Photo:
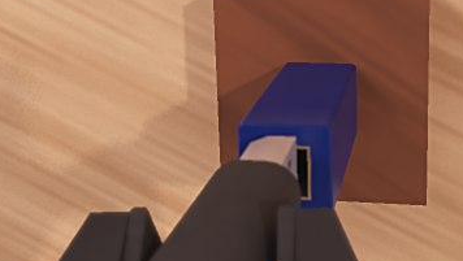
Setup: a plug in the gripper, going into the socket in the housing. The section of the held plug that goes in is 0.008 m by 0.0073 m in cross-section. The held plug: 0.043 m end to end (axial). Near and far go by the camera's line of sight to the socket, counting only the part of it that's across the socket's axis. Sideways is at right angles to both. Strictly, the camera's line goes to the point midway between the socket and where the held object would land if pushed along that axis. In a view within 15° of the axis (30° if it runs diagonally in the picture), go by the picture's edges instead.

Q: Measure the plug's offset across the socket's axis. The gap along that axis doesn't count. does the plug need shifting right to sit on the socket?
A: yes

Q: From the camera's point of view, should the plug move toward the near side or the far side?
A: Toward the far side.
